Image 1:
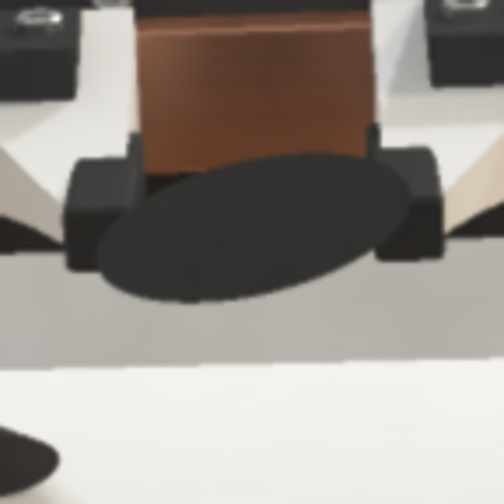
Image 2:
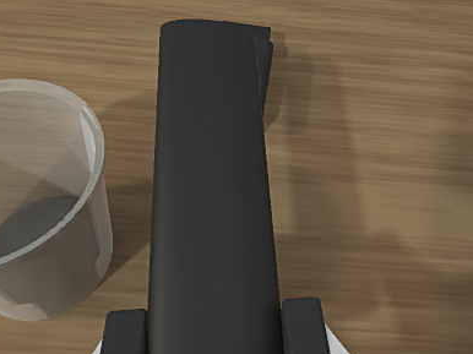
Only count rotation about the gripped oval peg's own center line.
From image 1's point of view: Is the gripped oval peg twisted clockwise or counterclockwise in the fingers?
Counterclockwise
